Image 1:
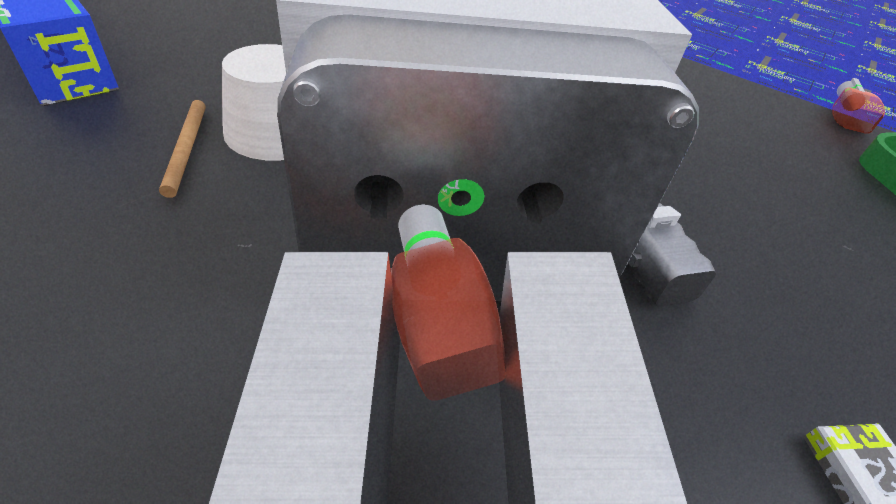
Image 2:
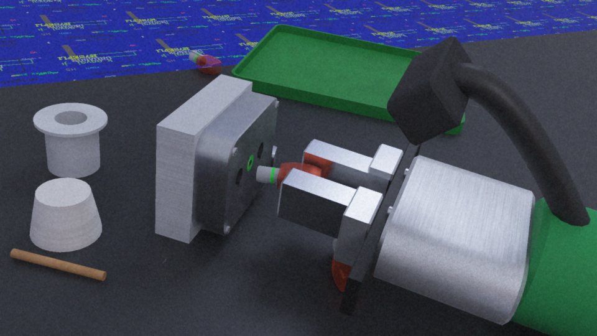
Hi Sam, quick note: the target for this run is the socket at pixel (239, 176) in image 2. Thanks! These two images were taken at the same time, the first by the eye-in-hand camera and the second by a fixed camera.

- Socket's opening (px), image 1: (378, 194)
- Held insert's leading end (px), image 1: (420, 222)
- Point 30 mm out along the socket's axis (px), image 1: (372, 322)
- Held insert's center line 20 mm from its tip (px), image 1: (443, 302)
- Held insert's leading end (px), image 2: (257, 173)
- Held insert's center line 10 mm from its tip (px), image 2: (276, 175)
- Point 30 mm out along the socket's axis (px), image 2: (293, 192)
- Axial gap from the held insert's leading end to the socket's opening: 7 mm
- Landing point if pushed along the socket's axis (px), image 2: (244, 169)
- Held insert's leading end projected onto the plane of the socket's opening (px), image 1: (419, 196)
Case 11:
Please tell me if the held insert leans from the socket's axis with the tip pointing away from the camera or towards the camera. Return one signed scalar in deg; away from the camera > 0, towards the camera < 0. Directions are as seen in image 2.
-5
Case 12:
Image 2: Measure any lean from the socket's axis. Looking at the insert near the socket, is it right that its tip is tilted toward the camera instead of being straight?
Yes
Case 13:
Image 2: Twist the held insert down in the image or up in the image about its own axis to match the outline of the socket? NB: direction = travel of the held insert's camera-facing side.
Up
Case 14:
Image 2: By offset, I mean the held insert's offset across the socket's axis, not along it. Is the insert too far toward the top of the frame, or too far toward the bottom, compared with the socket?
Too far toward the top
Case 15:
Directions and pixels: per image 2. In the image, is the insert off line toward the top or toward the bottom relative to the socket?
Toward the top
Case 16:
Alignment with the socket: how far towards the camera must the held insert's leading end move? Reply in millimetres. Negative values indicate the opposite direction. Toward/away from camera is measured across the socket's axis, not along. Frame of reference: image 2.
7
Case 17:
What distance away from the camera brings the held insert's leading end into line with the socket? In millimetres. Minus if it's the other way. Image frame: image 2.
-7
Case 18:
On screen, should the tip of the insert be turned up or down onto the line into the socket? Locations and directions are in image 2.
up
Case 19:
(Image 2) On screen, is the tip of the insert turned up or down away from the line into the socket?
down
